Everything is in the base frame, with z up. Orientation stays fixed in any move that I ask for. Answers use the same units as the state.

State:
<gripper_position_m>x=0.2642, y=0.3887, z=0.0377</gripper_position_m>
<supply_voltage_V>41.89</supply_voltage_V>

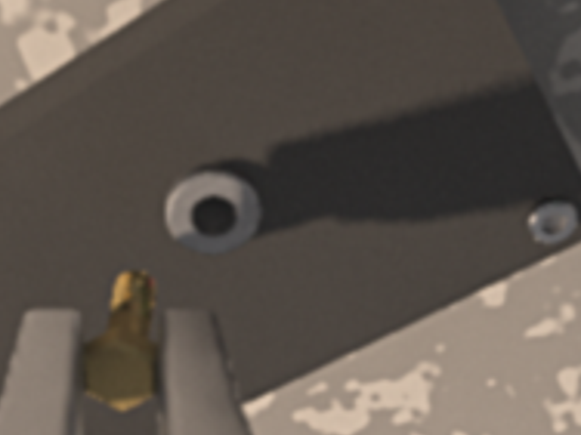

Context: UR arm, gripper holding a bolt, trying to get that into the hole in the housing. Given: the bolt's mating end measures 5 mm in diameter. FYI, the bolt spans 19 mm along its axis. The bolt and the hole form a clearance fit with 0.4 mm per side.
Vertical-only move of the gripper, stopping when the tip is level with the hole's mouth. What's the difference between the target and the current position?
x=0.0000, y=0.0000, z=-0.0060
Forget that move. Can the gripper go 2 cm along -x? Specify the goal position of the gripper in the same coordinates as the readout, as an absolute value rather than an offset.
x=0.2442, y=0.3887, z=0.0377
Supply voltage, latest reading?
41.89 V
